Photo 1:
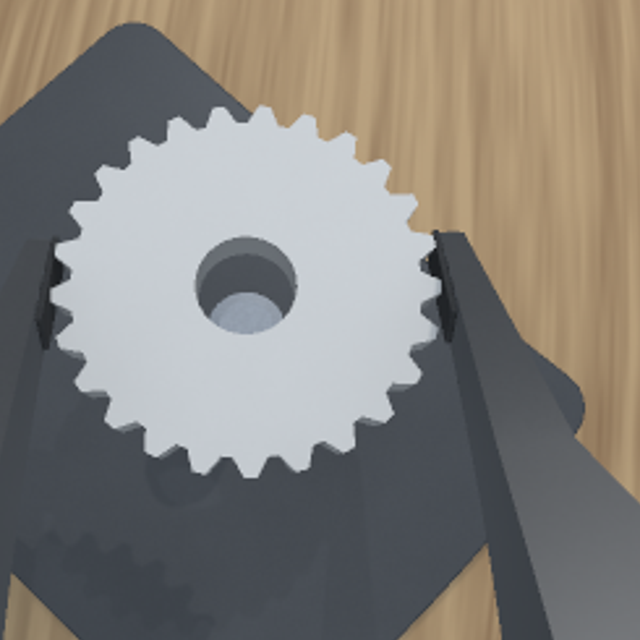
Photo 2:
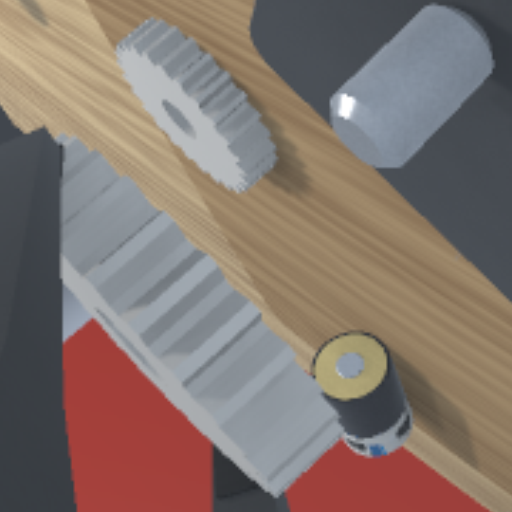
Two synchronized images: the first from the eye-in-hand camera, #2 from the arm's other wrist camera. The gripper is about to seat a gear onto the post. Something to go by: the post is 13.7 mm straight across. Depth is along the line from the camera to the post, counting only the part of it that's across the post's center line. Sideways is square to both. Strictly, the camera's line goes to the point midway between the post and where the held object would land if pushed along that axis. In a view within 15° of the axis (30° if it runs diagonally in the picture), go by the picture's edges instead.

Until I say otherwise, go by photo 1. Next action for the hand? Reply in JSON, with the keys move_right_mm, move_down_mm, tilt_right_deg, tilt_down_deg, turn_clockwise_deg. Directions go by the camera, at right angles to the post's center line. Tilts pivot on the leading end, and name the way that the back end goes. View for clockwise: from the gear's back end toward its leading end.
{"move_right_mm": -0.1, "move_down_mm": 0.0, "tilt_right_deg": 0, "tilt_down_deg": 0, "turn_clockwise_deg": 0}
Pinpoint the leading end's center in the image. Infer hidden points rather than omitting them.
(246, 298)
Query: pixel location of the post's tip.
(246, 327)
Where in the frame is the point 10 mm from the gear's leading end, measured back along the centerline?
(246, 286)
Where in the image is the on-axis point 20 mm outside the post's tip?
(246, 309)
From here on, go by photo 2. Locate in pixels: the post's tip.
(356, 141)
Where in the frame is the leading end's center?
(195, 290)
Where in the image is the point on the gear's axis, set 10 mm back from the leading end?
(137, 341)
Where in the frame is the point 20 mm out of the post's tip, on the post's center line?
(251, 240)
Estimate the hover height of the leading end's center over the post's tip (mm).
29.9 mm
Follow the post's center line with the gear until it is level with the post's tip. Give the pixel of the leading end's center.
(356, 141)
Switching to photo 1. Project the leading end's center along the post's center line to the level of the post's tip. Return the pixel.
(246, 327)
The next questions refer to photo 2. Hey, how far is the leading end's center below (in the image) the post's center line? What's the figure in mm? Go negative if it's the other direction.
0.0
